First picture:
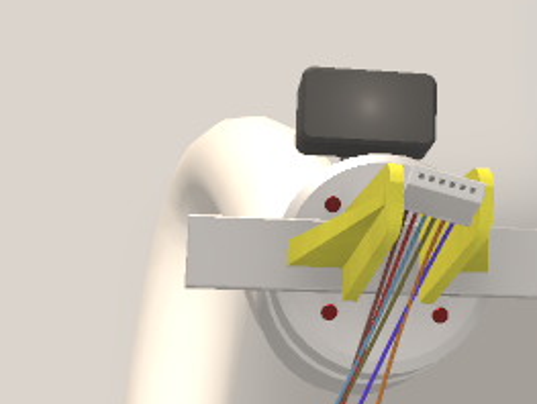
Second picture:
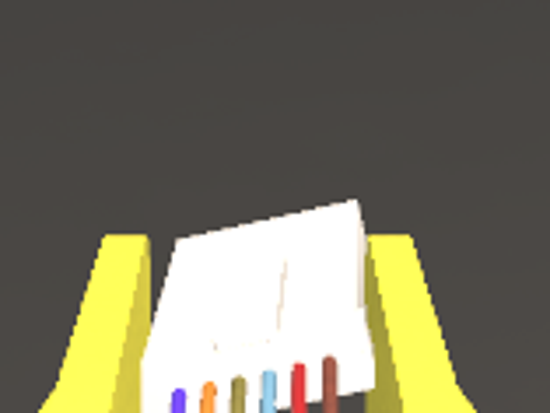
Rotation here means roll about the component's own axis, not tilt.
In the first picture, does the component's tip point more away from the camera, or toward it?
Toward
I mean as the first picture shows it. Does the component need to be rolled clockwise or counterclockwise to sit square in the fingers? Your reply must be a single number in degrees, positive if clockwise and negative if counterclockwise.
-14
